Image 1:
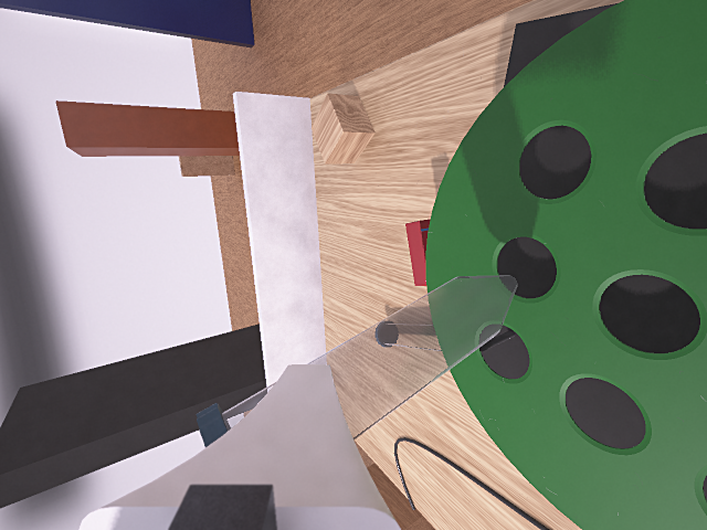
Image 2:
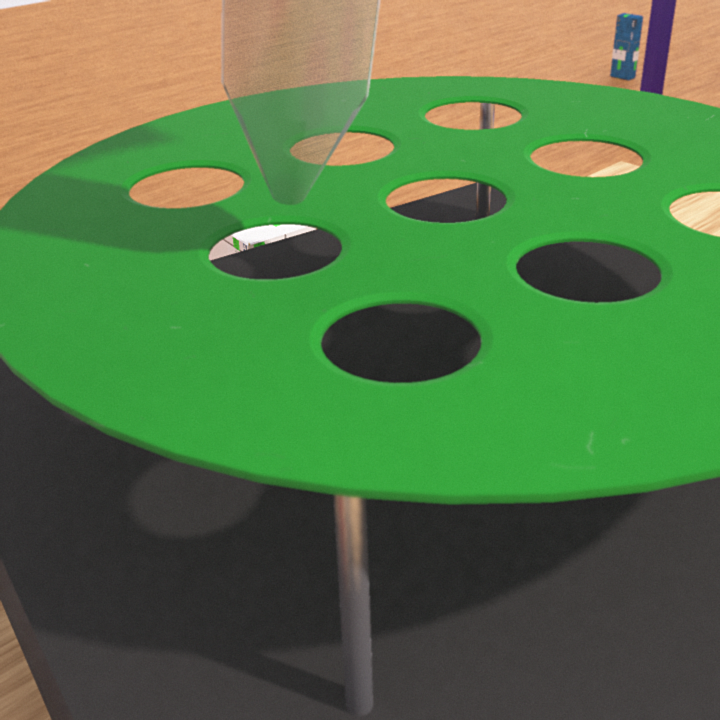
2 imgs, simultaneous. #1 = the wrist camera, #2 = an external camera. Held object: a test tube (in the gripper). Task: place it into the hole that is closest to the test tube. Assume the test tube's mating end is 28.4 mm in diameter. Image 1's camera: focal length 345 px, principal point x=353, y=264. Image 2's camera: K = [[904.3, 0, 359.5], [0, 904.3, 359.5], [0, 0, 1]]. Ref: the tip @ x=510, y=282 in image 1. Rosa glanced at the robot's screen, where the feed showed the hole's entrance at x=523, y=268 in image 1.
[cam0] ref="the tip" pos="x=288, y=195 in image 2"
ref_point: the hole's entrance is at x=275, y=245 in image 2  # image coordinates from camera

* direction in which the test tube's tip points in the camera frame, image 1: [0.82, -0.39, 0.43]
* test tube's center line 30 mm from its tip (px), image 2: x=297, y=60
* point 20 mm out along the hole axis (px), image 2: x=267, y=158
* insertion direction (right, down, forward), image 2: [0.03, 0.84, 0.54]
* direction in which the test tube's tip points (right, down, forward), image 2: [-0.11, 0.72, 0.68]
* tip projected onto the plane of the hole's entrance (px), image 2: x=292, y=248
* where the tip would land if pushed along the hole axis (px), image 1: x=526, y=277

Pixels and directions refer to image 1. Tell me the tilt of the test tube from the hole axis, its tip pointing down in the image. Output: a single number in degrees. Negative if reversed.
-11

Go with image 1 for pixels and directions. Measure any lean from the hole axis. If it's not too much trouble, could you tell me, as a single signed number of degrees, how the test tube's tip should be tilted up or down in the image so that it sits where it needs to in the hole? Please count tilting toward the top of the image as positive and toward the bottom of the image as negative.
-11°

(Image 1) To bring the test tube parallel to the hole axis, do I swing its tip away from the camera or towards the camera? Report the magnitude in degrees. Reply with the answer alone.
away, 8°

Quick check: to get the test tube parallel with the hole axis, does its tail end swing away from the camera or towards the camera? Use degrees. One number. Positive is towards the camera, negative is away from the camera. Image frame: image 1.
+8
